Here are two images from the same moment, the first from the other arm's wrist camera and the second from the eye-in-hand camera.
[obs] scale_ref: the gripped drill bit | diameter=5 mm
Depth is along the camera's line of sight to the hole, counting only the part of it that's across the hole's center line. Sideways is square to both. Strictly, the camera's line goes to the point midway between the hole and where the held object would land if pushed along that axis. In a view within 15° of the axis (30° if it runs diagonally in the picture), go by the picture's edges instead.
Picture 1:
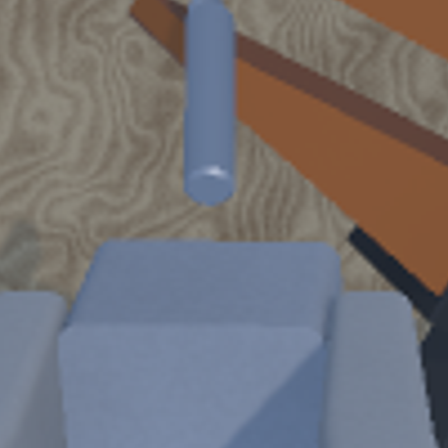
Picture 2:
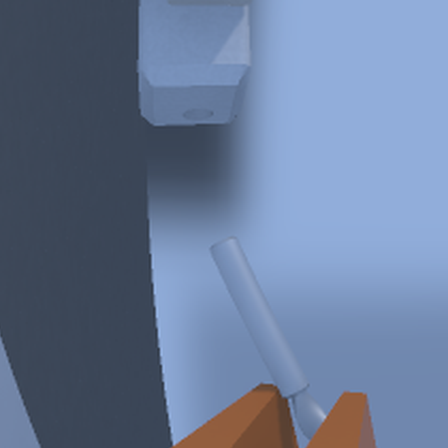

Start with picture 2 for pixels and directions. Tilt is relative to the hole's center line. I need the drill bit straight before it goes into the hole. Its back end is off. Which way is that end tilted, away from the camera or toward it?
Away from the camera.

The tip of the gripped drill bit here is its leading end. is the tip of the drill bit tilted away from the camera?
no

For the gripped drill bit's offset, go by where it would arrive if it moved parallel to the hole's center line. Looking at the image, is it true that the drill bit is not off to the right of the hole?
No

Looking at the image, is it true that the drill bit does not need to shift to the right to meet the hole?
Yes

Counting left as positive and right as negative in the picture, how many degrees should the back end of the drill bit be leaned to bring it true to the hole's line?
19°

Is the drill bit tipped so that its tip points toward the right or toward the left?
Its tip points toward the left.

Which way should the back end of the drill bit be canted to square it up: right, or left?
It should be canted left.
